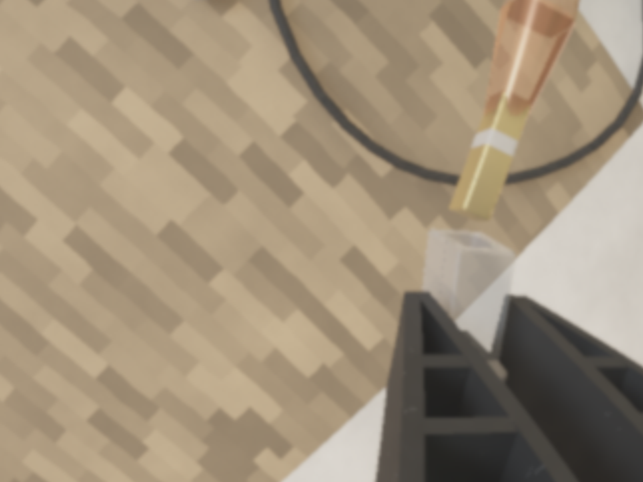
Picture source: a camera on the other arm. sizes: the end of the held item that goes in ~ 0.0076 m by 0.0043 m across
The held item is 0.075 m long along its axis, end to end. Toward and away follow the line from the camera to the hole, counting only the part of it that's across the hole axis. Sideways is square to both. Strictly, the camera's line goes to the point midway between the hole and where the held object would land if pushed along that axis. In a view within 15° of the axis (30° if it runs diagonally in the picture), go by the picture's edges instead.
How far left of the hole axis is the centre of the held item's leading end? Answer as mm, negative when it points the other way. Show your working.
Tip at (468, 215), hole at (471, 240)
Gap along the axis ≈ 3.7 mm
Pushed straight in, it lands at (465, 241)
Its miss has a component of 5.8 px left
Scale that way ≈ 7.09 px/mm
Offset = 5.8 / 7.09 = 0.8 mm
Answer: 0.8
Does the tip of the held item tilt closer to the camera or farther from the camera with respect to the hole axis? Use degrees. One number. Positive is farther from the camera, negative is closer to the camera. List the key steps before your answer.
If it were straight, the held item would be seen about 80° from end-on
It's seen about 96° from end-on
Its rear end leans 96 - 80 = 16° farther from the camera, so its tip points closer to the camera
Answer: -16
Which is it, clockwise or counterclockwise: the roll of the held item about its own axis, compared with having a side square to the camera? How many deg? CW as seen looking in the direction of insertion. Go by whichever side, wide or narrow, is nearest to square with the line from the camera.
15° counterclockwise
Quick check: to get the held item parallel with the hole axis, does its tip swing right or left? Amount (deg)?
15° right
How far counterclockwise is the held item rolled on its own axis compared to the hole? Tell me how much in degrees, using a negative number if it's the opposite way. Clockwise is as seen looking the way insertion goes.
-9
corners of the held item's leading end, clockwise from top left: (447, 208), (462, 208), (490, 221), (474, 220)
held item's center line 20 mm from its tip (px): (515, 84)
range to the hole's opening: 9.7 cm
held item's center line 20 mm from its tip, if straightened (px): (480, 68)
